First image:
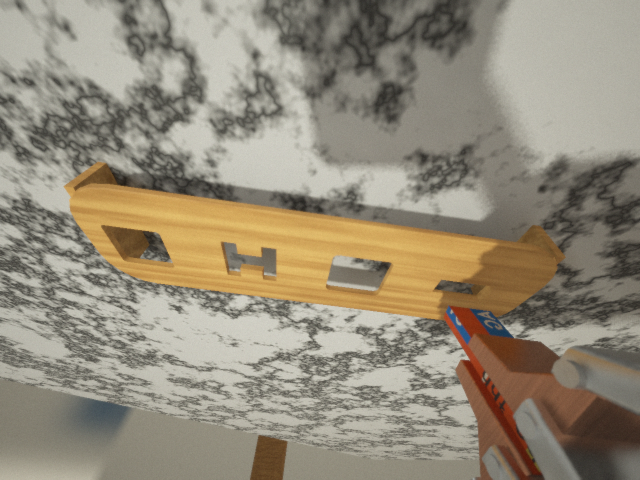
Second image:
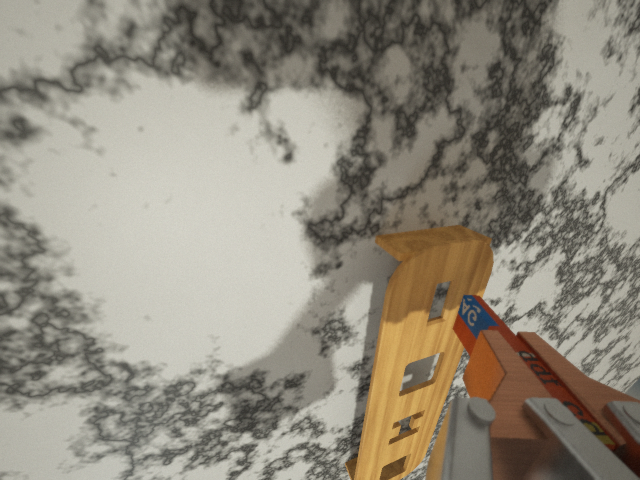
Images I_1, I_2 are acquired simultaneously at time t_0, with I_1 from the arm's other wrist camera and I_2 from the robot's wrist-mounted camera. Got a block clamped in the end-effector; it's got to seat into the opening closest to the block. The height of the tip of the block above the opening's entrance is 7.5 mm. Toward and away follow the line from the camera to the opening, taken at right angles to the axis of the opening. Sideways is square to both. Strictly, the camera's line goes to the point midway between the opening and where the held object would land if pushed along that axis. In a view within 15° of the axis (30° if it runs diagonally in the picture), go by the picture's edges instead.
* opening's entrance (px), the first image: (461, 291)
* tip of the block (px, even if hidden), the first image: (466, 313)
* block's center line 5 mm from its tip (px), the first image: (473, 322)
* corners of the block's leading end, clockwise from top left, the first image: (448, 306), (487, 311), (482, 320), (444, 315)
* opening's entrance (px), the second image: (441, 303)
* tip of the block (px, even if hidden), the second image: (464, 311)
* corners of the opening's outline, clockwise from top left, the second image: (438, 285), (456, 281), (444, 319), (428, 324)
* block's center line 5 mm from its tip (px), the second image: (471, 321)
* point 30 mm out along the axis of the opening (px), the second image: (518, 365)
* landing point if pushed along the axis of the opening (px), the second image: (448, 299)
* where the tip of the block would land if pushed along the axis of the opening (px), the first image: (459, 295)
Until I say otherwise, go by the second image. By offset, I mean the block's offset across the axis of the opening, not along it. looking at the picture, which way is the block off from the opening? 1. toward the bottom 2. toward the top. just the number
2
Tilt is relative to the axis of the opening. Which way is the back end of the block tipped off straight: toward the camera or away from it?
The back end is tipped toward the camera.
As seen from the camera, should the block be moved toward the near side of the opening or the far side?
near
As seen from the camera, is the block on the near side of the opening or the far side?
far
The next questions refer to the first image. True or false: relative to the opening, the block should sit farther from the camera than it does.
False
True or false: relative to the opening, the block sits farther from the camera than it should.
True
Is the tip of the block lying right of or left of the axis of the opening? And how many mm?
left, 1.1 mm
